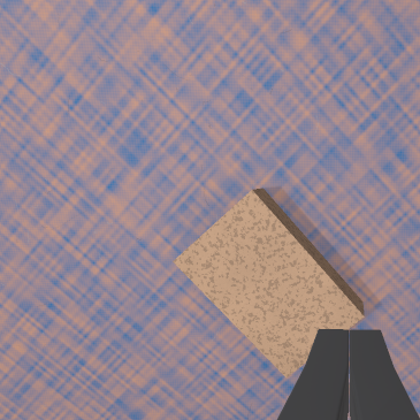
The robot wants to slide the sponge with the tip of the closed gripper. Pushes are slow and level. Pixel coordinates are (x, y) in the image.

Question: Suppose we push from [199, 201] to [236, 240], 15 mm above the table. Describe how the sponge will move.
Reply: It slides along with almost no turn.
